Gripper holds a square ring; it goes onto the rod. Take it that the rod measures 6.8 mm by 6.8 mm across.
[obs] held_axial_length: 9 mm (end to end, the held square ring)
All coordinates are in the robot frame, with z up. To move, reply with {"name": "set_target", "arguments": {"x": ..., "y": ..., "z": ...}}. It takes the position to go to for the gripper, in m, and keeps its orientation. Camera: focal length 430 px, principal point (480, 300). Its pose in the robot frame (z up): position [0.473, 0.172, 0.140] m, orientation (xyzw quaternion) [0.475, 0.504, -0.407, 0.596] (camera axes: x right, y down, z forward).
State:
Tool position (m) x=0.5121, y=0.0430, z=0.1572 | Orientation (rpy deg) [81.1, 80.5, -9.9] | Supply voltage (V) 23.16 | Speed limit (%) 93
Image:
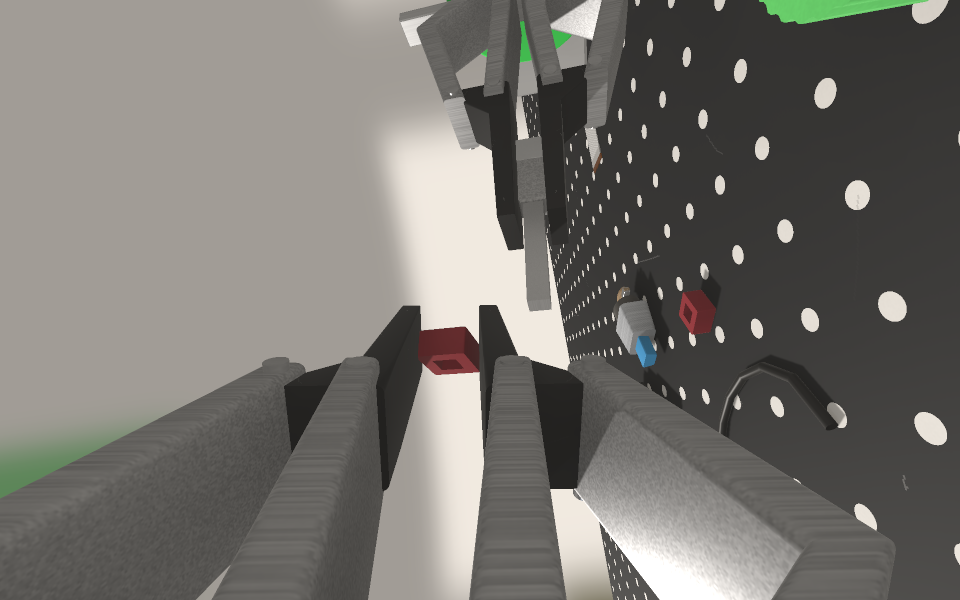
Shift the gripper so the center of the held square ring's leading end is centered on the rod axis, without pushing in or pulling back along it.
{"name": "set_target", "arguments": {"x": 0.5109, "y": 0.0498, "z": 0.1298}}
